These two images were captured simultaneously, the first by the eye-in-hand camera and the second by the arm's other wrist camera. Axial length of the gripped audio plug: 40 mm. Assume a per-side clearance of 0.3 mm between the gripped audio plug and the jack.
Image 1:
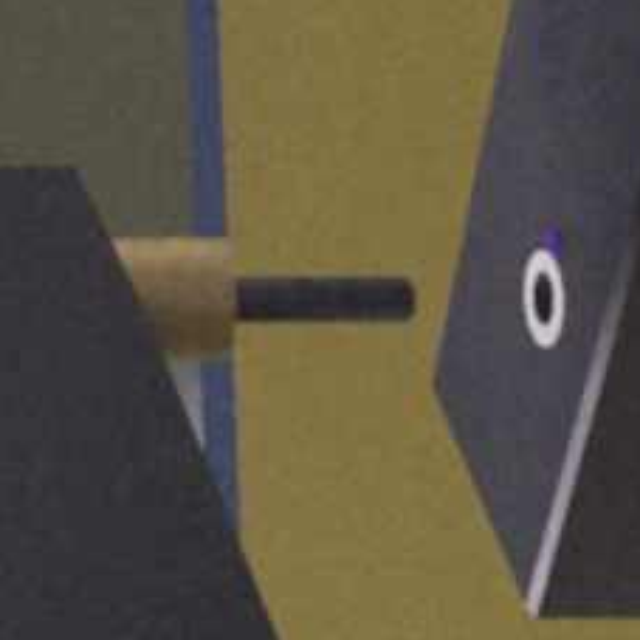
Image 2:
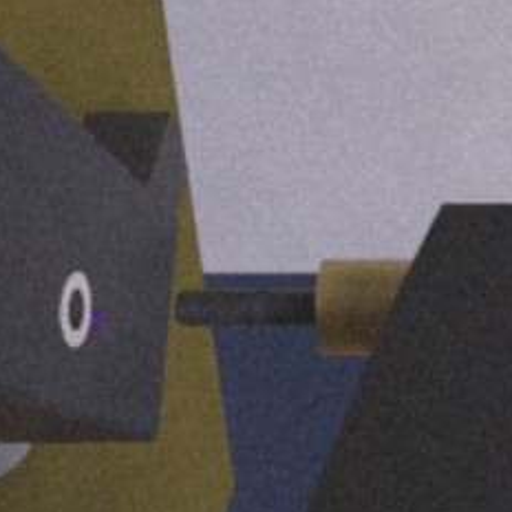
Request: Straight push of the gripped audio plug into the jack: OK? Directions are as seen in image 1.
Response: Yes. It's lined up and straight, so slide it straight in.
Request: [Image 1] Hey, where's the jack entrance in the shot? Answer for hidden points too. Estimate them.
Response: [543, 298]
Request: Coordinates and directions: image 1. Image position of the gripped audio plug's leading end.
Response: [411, 299]
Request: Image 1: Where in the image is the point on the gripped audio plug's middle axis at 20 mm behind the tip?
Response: [144, 299]
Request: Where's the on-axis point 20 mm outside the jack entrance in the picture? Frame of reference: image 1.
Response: [276, 298]
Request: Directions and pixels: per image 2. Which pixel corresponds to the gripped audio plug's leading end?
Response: [177, 307]
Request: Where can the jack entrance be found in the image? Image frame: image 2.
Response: [76, 309]
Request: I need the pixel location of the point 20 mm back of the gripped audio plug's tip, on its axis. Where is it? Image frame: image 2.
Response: [386, 307]
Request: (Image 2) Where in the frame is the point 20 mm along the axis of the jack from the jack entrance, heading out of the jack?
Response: [284, 309]
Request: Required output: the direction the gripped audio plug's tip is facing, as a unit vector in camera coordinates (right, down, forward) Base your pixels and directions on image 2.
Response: [-1.00, 0.00, 0.00]
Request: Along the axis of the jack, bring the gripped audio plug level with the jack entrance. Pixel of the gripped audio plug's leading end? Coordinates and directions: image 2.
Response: [75, 307]
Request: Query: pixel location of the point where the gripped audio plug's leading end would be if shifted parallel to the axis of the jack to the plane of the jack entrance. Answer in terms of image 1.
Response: [542, 299]
